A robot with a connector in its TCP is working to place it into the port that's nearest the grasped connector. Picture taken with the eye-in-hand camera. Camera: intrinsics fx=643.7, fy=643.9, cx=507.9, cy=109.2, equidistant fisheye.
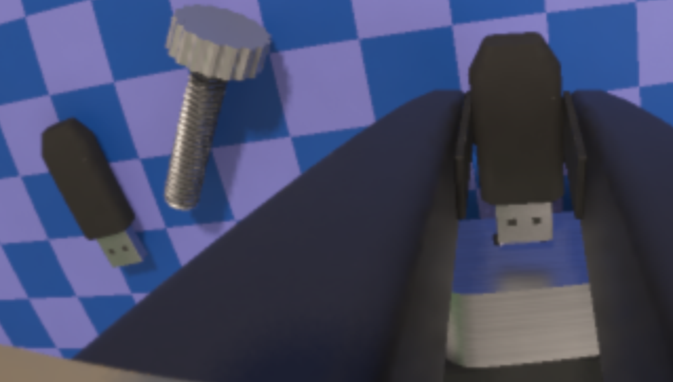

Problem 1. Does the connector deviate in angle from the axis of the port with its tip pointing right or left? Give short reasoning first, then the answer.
Tip at (525, 235)
30 mm back along its center line: (517, 116)
If it were straight, that would be at (524, 111)
The difference has a component of 6.4 px left
At about 5.04 px/mm, that's 6.4 / 5.04 = 1.3 mm
Its tail end leans asin(1.3 / 30) = 2° that way, so its tip points right
Answer: right
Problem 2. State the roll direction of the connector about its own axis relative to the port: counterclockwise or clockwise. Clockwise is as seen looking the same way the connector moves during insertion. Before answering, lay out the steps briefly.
Across its tip, its midline runs from (498, 237) to (552, 234)
Matched to the port, that would run from (498, 239) to (552, 232)
So it's rolled about 6° clockwise
Answer: clockwise
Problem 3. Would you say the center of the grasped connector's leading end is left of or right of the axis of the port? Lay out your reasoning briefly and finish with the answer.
Tip at (525, 235), port at (519, 237)
Gap along the axis ≈ 5.5 mm
Pushed straight in, it lands at (525, 255)
Its miss has a component of 5.7 px right
Scale that way ≈ 4.34 px/mm
Offset = 5.7 / 4.34 = 1.3 mm
Answer: right
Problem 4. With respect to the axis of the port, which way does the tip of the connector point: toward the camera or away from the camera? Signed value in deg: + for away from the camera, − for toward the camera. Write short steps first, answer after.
If it were straight, the connector would be seen about 55° from end-on
It's seen about 51° from end-on
Its tail end leans 55 - 51 = 4° toward the camera, so its tip points away from the camera
Answer: 4
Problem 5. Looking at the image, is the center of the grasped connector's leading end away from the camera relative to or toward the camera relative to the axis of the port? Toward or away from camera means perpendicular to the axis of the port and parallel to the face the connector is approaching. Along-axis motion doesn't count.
toward
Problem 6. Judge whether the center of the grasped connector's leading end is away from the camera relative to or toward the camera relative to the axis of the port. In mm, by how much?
toward, 7.2 mm
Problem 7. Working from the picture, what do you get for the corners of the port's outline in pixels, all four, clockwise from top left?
(492, 233), (544, 229), (547, 241), (494, 245)
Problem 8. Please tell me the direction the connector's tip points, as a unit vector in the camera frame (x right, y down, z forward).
[0.06, 0.88, 0.46]
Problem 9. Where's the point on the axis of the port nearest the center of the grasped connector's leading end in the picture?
(519, 218)
